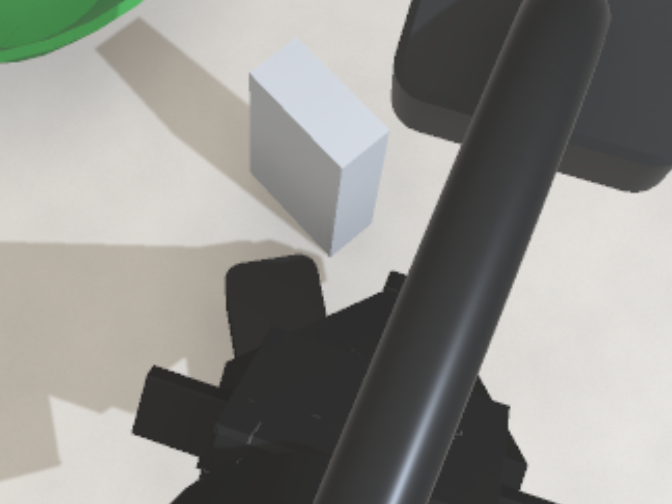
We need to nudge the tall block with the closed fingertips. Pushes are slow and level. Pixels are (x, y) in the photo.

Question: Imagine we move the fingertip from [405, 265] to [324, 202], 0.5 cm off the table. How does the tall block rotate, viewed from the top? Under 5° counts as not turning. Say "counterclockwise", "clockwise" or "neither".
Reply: neither
